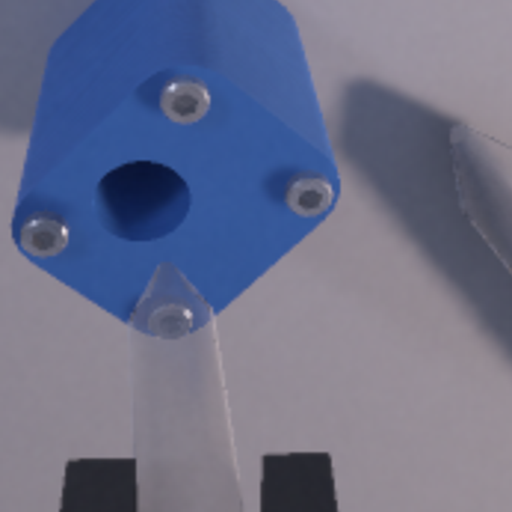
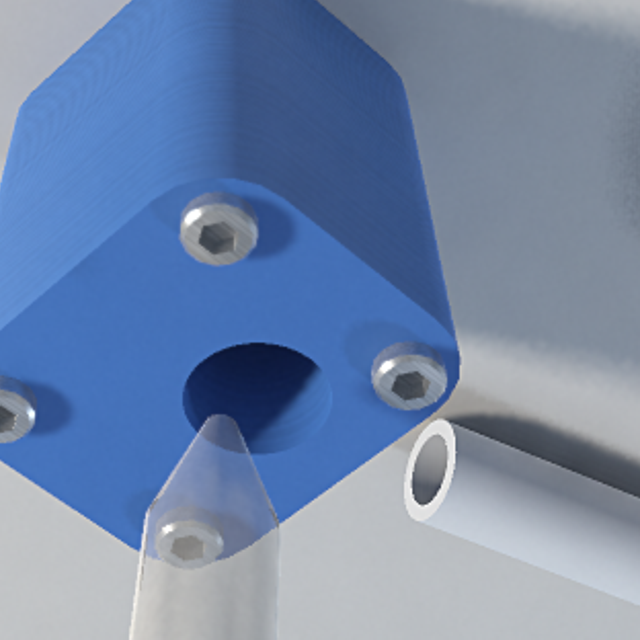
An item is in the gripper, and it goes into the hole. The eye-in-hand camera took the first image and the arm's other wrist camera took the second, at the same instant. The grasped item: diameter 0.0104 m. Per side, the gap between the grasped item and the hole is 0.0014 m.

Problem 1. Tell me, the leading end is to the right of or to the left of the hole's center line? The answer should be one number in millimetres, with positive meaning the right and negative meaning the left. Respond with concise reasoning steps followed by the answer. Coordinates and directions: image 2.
Leading end at (221, 425), hole at (257, 399)
Gap along the axis ≈ 7.3 mm
Pushed straight in, it lands at (221, 358)
Its miss has a component of 35.3 px to the left
Scale that way ≈ 11.38 px/mm
Offset = 35.3 / 11.38 = 3.1 mm
So: -3.1
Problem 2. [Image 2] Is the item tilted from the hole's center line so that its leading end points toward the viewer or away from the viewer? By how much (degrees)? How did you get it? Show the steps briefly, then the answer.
If it were straight, the item would be seen about 47° from end-on
It's seen about 51° from end-on
Its tail end leans 51 - 47 = 4° away from the viewer, so its leading end points toward the viewer
So: 4° toward
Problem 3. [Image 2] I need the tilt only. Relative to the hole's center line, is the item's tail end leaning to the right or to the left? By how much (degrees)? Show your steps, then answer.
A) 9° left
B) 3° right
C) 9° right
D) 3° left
Leading end at (221, 425)
10 mm back along its center line: (212, 536)
If it were straight, that would be at (220, 529)
The difference has a component of 8.3 px to the left
At about 13.2 px/mm, that's 8.3 / 13.2 = 0.6 mm
Its tail end leans asin(0.6 / 10) = 3° that way, so its leading end points to the right
So: D
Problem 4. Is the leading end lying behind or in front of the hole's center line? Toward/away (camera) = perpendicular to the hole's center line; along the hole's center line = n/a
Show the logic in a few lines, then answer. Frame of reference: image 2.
Image 2: leading end at (221, 425), hole at (257, 399)
Image 1: leading end at (166, 270), hole at (141, 201)
Let g be the gap along the axis, d the offset away from image 2's camera, and s the offset to the right in image 2
s ≈ -3.1 mm
In image 2 it looks 1.9 mm out along the axis: 0.72 g + 0.69 d + 0.01 s = 1.9
In image 1 it looks 8.2 mm out along the axis: 0.65 g - 0.76 d + 0.05 s = 8.2
Solving: g = 7.3 mm, d = -4.8 mm
So: In front
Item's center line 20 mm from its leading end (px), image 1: (178, 402)
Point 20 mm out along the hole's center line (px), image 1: (138, 325)
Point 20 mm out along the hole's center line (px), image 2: (261, 605)
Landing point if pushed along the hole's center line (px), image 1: (166, 229)
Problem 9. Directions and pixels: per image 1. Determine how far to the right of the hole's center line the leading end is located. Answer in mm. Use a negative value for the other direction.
3.3
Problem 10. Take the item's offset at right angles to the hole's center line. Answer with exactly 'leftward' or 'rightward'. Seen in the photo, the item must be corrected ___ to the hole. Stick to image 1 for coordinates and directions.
leftward
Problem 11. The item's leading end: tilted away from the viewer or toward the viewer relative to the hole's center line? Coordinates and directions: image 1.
Away
